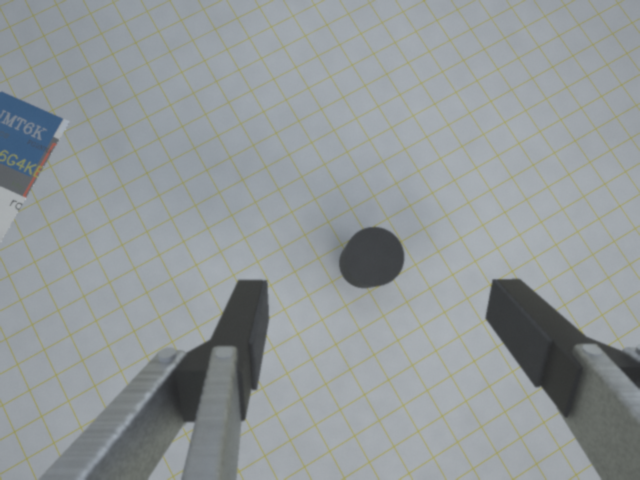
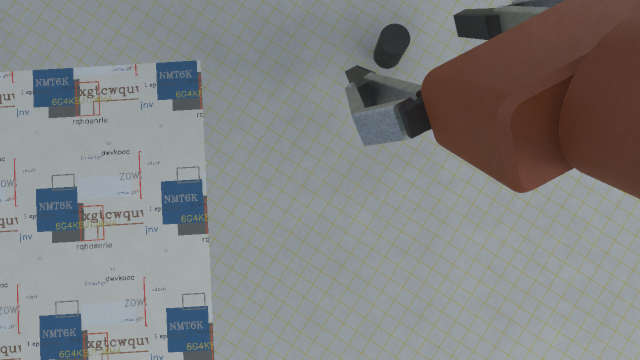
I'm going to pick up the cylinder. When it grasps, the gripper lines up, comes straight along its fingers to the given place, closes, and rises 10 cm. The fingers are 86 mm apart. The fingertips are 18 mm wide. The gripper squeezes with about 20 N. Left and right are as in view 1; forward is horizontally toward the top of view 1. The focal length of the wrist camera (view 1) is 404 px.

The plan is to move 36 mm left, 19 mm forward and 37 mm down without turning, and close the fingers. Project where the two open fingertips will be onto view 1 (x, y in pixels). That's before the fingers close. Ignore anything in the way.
(203, 260) and (380, 260)

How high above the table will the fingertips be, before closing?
17 mm

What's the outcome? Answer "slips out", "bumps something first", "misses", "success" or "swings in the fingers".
bumps something first

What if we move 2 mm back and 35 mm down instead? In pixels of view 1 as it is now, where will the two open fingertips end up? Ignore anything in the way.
(276, 304) and (456, 303)

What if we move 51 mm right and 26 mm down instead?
(388, 299) and (574, 298)
